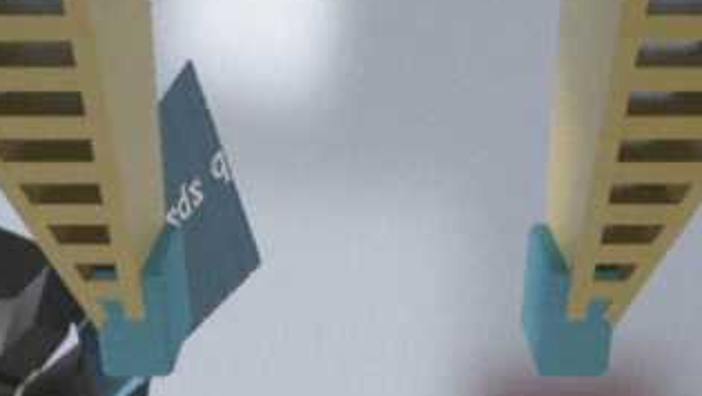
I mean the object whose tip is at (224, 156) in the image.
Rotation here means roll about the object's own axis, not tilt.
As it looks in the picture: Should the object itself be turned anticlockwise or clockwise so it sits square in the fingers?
Clockwise
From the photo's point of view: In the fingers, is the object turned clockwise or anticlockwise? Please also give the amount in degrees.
Anticlockwise, 26.1°
